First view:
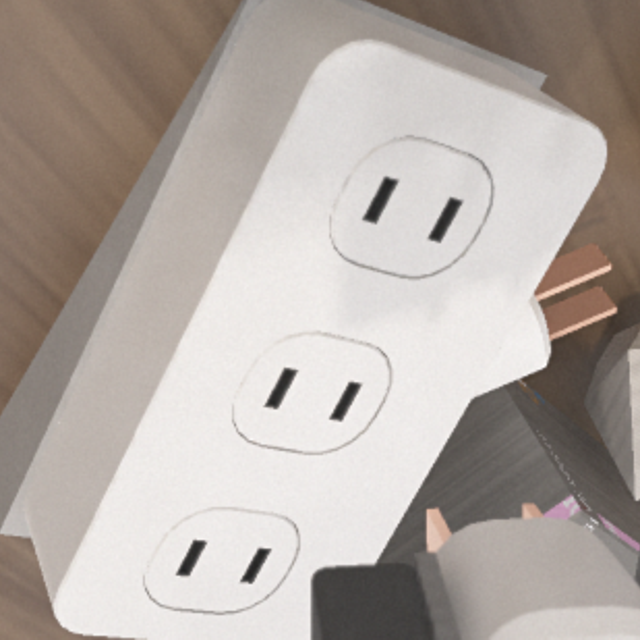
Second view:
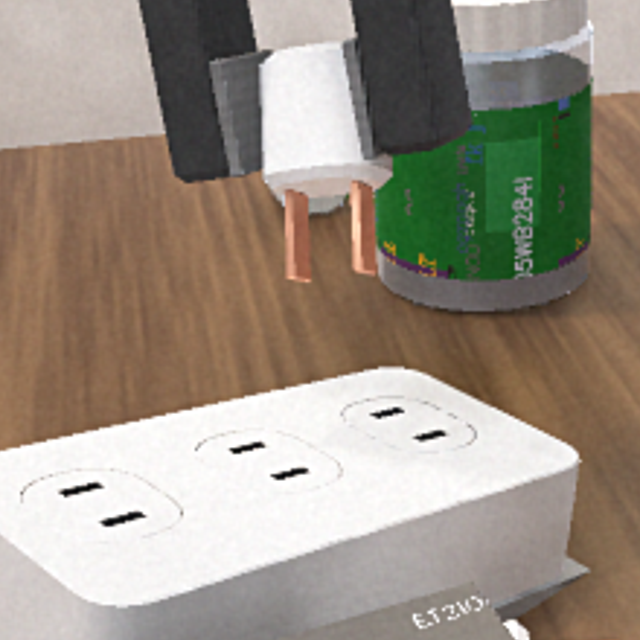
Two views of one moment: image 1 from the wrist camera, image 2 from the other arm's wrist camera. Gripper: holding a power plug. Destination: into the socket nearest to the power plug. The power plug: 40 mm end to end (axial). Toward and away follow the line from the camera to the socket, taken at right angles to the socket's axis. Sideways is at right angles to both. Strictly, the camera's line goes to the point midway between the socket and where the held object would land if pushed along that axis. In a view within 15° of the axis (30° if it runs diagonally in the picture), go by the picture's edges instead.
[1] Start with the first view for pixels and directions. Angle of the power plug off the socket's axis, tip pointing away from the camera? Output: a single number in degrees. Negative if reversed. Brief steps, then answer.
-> If it were straight, the power plug would be seen about 55° from end-on
It's seen about 28° from end-on
Its rear end leans 55 - 28 = 27° nearer to the camera, so its tip points further from the camera
=> 27
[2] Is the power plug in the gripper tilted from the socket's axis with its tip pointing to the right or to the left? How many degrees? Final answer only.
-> right, 4°
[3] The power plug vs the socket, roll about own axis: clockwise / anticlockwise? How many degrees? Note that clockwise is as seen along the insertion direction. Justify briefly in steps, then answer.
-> Across its tip, its midline runs from (426, 530) to (533, 525)
Matched to the socket, that would run from (430, 508) to (529, 547)
So it's rolled about 25° anticlockwise
=> anticlockwise, 25°
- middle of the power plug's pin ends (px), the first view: (480, 528)
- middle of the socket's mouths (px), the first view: (313, 395)
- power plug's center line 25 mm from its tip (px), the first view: (539, 627)
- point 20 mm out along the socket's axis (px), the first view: (373, 479)
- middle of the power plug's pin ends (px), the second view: (332, 277)
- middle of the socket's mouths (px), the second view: (268, 460)
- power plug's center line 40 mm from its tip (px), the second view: (323, 56)
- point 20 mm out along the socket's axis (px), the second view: (278, 356)
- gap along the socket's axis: 35.6 mm
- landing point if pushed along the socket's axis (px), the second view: (313, 464)
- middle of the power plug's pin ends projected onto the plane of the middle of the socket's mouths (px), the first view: (357, 370)
